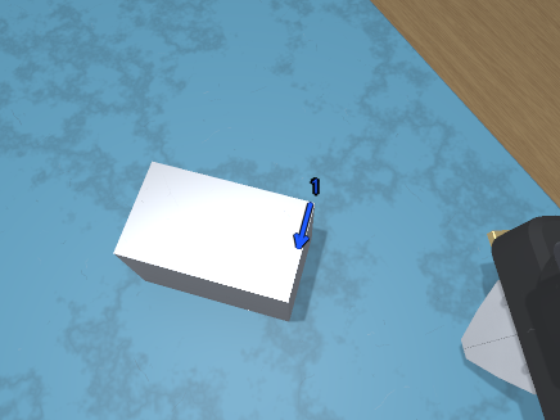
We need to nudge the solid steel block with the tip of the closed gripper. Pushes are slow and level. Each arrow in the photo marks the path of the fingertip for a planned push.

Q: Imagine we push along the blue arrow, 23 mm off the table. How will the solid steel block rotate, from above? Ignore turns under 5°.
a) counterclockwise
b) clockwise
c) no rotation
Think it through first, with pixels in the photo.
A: The push goes from (310, 204) to (298, 246).
In the photo, it goes mostly down.
The center of mass is at (223, 245). Projected to the push's height, it's at (226, 250).
The push's line passes right of the center of mass.
Pushing down, right of the center of mass, turns it clockwise.
Answer: b
